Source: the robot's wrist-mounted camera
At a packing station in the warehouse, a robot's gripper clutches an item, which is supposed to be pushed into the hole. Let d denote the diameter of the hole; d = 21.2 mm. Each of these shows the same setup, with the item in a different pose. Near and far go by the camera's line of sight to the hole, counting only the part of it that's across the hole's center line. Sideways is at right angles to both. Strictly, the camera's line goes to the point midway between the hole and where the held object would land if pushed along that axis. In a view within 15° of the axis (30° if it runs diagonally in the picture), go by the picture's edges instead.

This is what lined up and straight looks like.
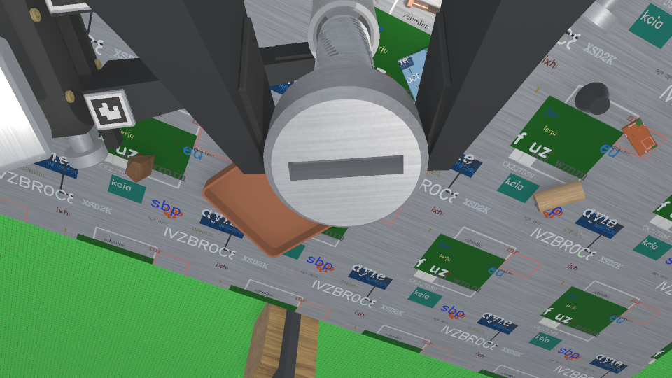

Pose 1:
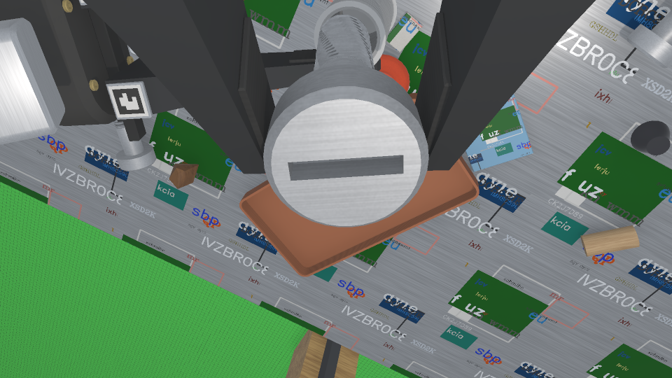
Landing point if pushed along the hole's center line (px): (344, 38)
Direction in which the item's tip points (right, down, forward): [0.01, -0.57, 0.82]

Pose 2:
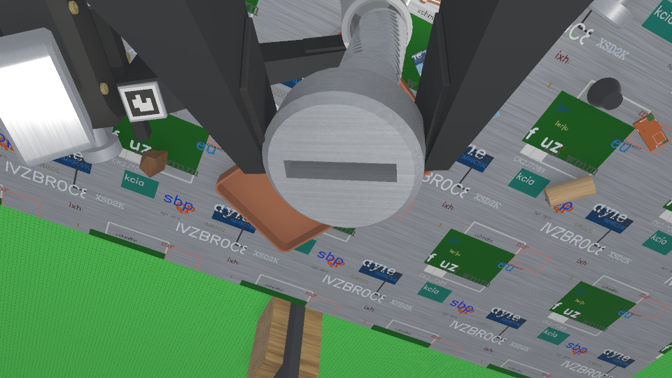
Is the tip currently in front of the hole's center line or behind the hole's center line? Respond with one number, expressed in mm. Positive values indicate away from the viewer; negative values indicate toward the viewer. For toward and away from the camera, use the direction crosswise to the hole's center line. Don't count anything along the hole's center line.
-1
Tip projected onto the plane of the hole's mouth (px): (380, 26)
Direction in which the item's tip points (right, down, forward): [0.18, -0.59, 0.78]

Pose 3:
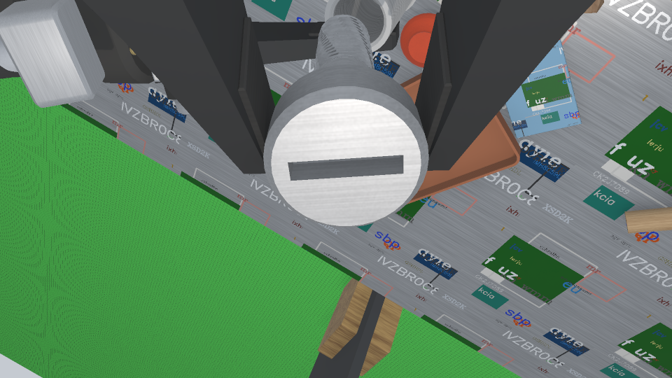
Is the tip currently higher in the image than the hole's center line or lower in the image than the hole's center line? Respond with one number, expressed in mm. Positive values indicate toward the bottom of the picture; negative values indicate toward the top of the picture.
3
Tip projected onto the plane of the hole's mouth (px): (353, 27)
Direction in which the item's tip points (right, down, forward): [0.01, -0.57, 0.82]

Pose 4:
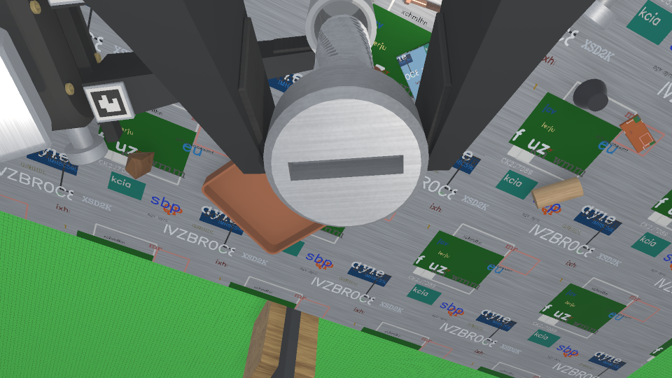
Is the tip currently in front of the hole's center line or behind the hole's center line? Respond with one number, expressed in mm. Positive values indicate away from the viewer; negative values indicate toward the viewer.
2
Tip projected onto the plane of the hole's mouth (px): (343, 35)
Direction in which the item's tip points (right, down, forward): [0.00, -0.57, 0.82]

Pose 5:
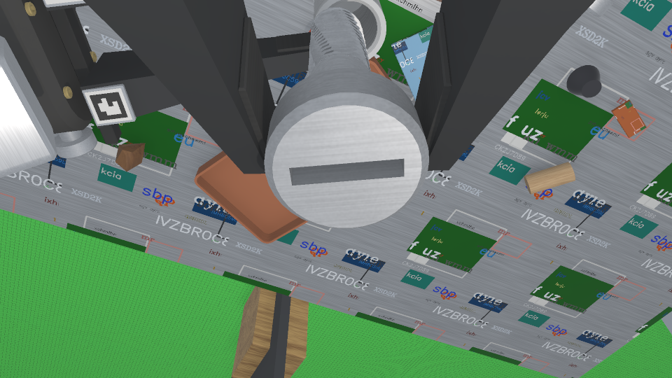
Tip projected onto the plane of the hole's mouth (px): (336, 31)
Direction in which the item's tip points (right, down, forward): [-0.03, -0.60, 0.80]

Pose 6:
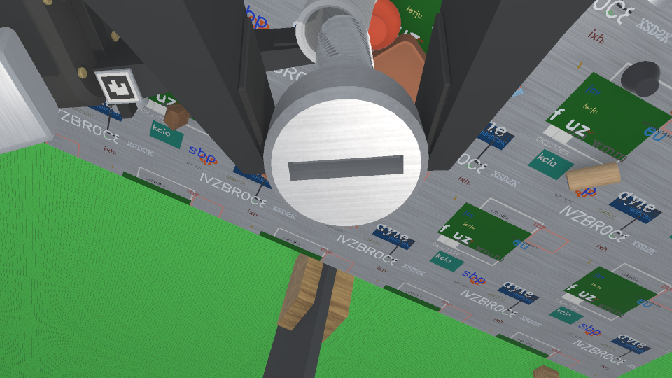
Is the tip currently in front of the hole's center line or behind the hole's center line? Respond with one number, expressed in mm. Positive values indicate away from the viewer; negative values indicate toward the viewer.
-2
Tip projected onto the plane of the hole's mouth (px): (344, 35)
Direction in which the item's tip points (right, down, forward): [0.01, -0.57, 0.82]

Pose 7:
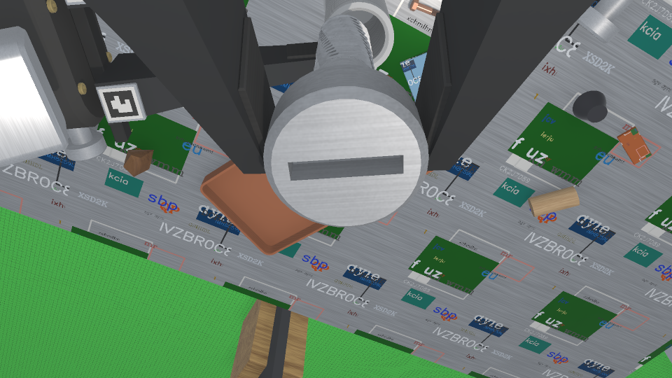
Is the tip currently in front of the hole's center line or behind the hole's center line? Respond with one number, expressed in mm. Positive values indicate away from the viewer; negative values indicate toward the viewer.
-2
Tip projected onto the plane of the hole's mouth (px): (343, 35)
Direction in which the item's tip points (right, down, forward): [0.01, -0.57, 0.82]
